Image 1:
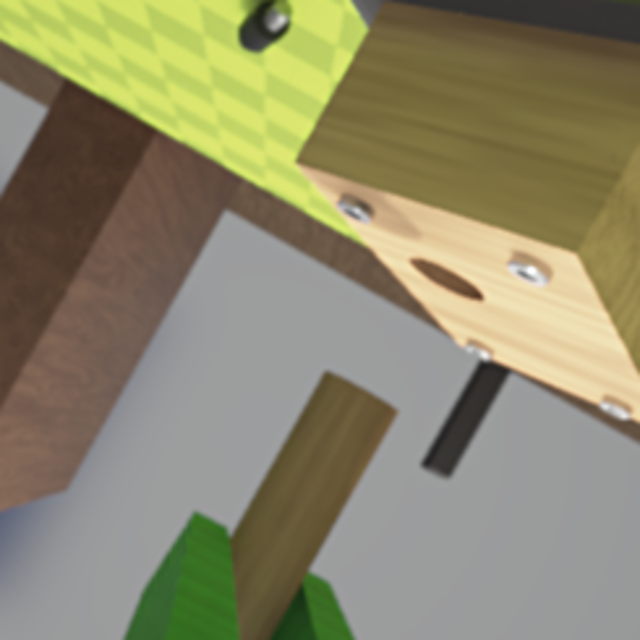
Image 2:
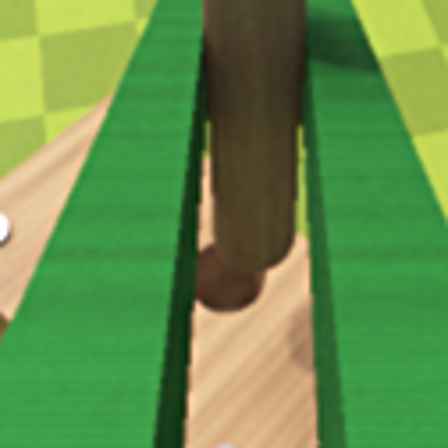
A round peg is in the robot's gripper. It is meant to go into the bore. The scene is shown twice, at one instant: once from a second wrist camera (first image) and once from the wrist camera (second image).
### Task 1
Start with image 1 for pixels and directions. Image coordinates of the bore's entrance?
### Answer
x=446, y=279
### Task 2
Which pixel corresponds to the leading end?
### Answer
x=361, y=391
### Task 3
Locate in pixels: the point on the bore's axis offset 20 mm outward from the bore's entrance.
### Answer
x=356, y=436
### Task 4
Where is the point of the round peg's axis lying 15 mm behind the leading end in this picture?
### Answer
x=291, y=514
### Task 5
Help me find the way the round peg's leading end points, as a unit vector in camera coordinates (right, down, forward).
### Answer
[0.49, -0.87, -0.01]
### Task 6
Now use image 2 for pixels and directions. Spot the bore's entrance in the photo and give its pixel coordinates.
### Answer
x=226, y=275
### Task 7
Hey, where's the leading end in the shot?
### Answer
x=254, y=233
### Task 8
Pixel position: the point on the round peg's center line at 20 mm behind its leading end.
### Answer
x=254, y=117
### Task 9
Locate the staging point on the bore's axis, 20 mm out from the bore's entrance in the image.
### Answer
x=224, y=178
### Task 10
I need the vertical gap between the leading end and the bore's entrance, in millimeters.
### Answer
15.8
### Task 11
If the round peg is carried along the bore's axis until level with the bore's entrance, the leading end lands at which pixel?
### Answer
x=254, y=308
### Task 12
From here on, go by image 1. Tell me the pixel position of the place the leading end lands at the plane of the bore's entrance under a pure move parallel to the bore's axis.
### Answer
x=435, y=261
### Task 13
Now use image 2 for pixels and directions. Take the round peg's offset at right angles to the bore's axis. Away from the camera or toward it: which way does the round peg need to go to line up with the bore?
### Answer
away
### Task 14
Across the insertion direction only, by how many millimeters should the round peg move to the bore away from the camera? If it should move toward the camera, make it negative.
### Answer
+4.1 mm
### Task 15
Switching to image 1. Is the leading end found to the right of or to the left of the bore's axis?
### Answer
left
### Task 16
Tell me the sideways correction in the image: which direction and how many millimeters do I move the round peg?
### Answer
Right, 2.0 mm
